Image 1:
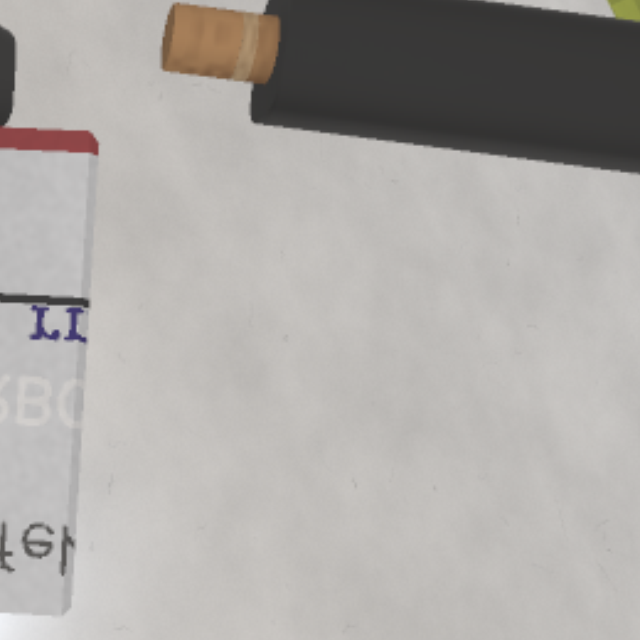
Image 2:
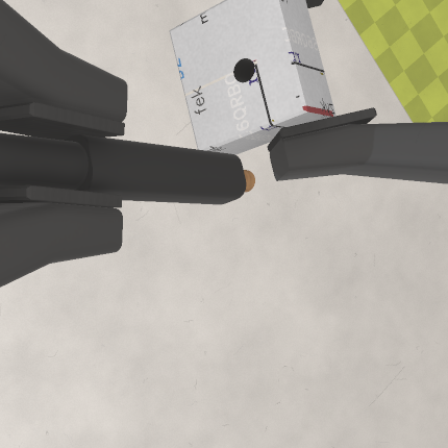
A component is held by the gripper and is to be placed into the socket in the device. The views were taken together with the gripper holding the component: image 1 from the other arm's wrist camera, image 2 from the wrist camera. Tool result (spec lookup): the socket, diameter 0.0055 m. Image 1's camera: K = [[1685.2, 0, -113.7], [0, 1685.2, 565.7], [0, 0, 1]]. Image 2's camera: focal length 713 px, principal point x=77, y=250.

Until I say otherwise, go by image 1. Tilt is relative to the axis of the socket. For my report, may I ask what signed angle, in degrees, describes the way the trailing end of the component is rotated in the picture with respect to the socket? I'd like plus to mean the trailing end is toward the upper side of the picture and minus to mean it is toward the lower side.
-4°

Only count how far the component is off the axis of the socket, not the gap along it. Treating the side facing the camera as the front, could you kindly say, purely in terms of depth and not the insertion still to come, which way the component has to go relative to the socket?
Toward the front

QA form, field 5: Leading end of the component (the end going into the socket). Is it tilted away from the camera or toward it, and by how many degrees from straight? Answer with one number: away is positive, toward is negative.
-3°

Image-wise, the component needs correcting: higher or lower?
Lower

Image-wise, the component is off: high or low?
High
